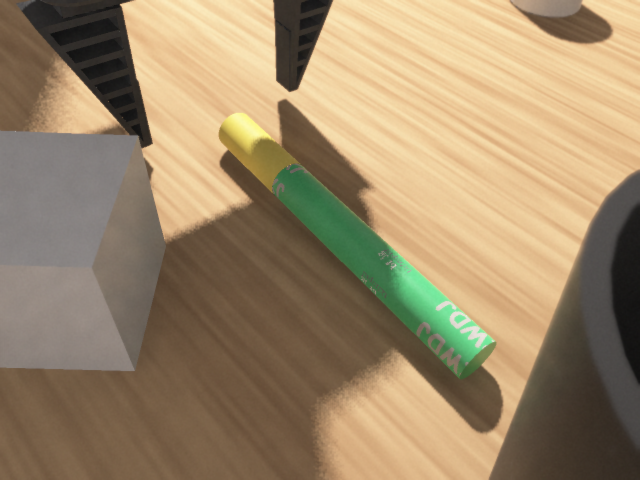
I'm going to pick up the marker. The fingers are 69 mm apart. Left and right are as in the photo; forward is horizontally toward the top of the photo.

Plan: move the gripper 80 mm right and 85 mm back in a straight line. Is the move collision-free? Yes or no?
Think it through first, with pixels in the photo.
Path of the gripper's tip: (218, 110) to (415, 259)
Height above the table: 7 mm to 7 mm
Nothing is in the way.
Answer: Yes
